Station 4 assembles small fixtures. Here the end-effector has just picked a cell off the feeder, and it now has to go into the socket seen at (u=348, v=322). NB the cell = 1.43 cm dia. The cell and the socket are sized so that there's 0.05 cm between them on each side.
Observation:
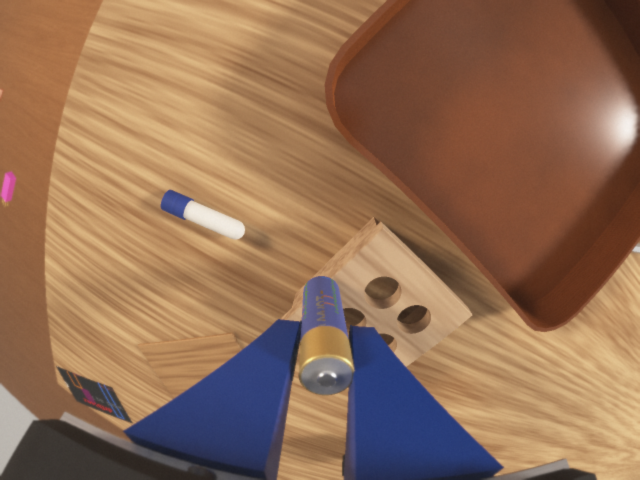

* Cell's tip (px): (321, 292)
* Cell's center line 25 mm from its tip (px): (323, 325)
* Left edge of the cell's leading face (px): (303, 291)
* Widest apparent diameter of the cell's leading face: 36 px
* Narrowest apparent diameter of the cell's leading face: 32 px
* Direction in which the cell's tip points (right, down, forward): [-0.02, -0.28, 0.96]
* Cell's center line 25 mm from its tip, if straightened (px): (315, 330)
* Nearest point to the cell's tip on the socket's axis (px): (348, 326)
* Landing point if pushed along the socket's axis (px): (321, 288)

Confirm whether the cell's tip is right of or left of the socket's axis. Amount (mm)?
11.8 mm left

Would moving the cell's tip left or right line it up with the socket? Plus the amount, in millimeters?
11.8 mm right

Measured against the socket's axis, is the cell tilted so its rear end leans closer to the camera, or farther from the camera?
Closer

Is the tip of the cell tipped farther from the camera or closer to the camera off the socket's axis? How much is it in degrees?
5 degrees farther

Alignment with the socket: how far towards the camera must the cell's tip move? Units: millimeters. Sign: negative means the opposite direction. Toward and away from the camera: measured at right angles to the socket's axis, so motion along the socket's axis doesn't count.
-16.1

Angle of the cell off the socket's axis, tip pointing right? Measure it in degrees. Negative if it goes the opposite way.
-5
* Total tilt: 7 degrees
